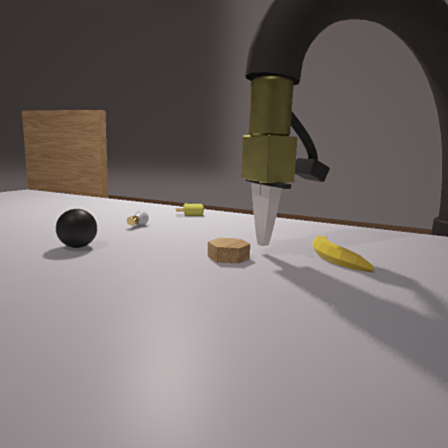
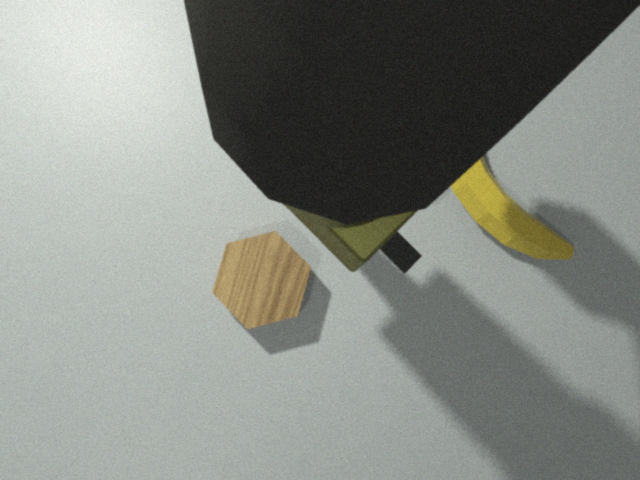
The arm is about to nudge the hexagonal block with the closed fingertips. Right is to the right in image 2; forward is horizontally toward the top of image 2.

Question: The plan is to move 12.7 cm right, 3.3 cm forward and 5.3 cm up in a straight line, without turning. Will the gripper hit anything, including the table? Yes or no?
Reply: No
